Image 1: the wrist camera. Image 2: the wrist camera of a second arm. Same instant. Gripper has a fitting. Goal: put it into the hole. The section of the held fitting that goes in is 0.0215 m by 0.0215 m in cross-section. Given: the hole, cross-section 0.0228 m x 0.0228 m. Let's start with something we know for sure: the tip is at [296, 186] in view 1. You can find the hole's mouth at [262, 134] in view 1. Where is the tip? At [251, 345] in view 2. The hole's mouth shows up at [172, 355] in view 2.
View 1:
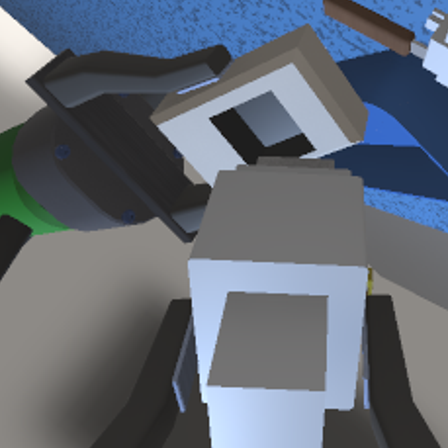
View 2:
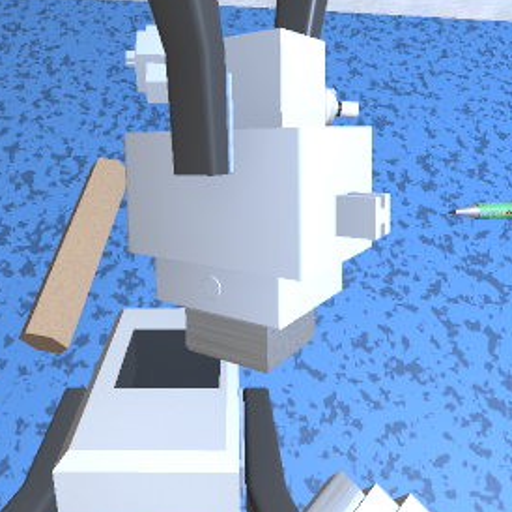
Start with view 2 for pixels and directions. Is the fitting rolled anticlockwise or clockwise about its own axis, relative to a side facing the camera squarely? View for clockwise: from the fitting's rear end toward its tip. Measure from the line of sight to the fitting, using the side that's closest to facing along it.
clockwise
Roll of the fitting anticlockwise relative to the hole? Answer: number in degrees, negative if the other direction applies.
-34.4
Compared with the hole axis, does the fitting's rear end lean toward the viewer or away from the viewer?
away
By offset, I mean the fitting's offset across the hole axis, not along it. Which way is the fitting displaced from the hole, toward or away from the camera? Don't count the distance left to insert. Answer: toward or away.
toward
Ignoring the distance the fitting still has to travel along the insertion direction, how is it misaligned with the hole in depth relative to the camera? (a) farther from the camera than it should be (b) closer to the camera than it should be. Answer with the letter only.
b
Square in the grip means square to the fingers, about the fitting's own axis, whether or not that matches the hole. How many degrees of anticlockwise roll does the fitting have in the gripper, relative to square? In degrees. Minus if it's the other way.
-5.5
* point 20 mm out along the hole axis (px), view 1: [239, 184]
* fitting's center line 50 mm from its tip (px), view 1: [277, 342]
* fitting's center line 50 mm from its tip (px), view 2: [247, 128]
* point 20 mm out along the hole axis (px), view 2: [167, 278]
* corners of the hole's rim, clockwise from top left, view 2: [133, 328], [221, 328], [219, 388], [113, 388]
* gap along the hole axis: 3 mm
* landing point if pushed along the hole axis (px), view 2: [251, 355]
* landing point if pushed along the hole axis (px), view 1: [298, 179]
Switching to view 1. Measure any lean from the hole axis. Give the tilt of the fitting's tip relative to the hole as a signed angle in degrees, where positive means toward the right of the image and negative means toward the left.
-6.8°
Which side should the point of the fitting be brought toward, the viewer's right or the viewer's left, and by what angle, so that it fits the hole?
The viewer's right, 6.8°
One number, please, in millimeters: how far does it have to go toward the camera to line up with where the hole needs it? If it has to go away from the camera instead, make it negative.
+12 mm
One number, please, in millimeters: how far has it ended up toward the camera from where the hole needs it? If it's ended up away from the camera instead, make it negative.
-12 mm
